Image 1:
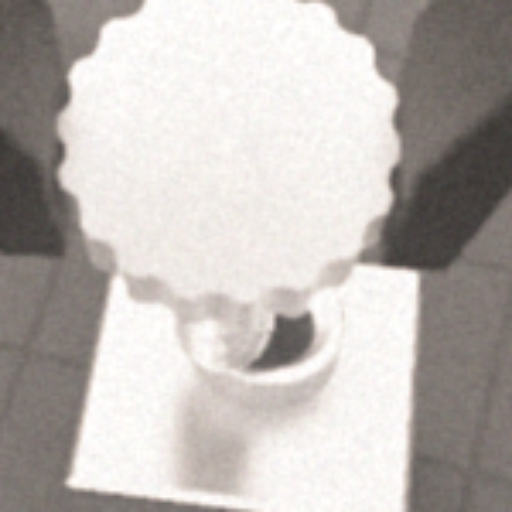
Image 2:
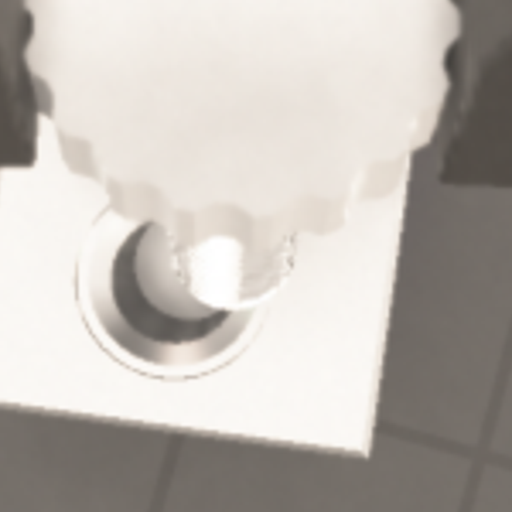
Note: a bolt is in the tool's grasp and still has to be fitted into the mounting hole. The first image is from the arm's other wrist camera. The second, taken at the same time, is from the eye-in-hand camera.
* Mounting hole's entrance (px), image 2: x=173, y=280
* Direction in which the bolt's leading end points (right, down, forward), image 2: [0.00, 0.25, 0.97]
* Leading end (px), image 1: x=222, y=325
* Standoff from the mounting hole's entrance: 1.9 mm
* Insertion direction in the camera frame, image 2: [0.03, -0.08, 1.00]
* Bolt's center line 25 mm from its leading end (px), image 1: x=224, y=257
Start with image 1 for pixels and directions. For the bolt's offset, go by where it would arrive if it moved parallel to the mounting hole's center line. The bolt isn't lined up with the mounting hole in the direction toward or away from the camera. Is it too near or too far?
Too near
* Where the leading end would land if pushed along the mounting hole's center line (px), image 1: x=221, y=334
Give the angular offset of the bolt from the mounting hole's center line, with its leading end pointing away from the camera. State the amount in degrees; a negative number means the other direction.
19
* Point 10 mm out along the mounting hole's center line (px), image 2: x=167, y=286
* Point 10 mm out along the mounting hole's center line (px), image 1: x=273, y=265
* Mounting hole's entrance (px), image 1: x=267, y=315
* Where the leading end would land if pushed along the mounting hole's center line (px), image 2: x=233, y=249
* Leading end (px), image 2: x=233, y=249
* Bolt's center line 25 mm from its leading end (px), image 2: x=236, y=161
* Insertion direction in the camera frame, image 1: [-0.03, 0.55, 0.84]
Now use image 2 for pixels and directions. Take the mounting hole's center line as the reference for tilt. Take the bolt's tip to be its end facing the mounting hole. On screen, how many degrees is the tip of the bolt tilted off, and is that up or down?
19°, down
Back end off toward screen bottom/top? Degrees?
Toward screen top, 19°
